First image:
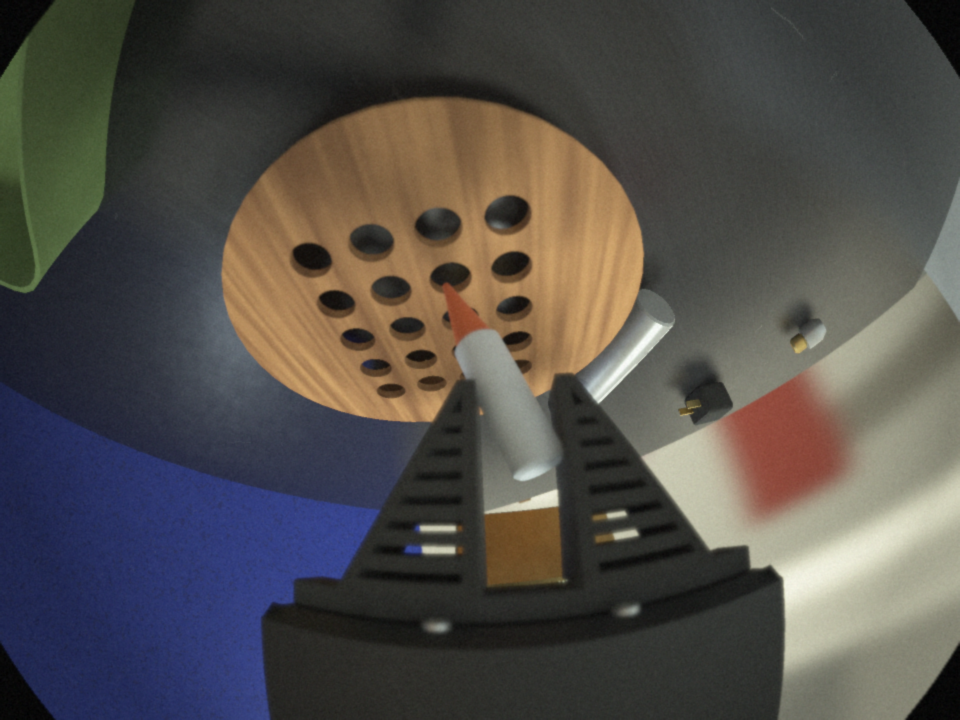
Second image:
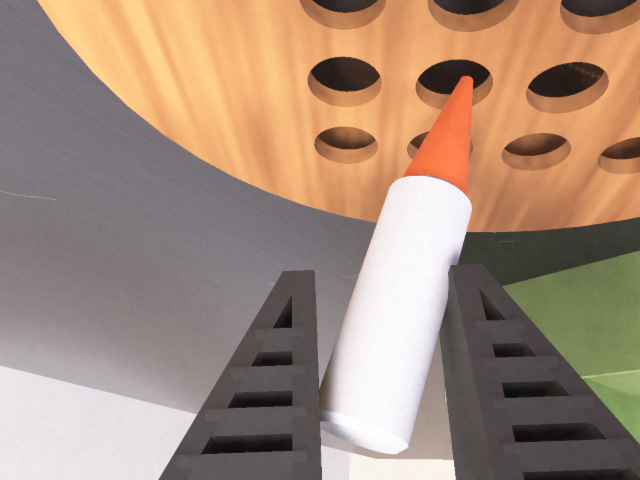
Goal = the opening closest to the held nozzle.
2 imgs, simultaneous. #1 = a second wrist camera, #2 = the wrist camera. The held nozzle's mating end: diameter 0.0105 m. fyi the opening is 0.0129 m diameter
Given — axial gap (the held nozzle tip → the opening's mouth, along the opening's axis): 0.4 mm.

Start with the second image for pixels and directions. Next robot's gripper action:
Swing the held nozzle's rear end 14 degrees right and 5 degrees away from the camera, pivoting on its tip. Shift the held nozzle 2 mm left and 2 mm away from the camera. Then guide it straight in.
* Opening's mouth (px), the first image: [450, 278]
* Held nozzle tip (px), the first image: [445, 285]
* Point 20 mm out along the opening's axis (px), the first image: [457, 329]
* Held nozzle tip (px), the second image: [466, 80]
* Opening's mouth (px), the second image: [453, 86]
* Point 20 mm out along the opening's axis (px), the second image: [456, 187]
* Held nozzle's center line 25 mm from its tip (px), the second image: [429, 202]
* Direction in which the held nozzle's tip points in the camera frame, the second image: [0.33, -0.84, 0.43]
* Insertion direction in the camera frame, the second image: [0.08, -0.90, 0.43]
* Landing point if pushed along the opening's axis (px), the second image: [466, 78]
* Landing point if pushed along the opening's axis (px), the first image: [445, 284]
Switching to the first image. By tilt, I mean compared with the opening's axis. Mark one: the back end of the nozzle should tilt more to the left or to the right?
left
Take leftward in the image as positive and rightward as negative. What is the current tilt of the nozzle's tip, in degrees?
15°
